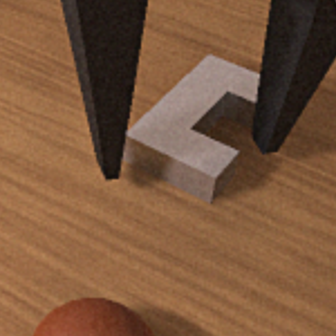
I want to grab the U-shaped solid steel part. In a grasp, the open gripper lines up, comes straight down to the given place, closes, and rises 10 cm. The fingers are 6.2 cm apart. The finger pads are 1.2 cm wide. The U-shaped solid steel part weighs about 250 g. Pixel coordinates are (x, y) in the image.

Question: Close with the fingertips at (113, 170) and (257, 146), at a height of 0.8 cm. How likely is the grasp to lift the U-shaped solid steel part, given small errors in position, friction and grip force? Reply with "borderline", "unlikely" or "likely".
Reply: likely
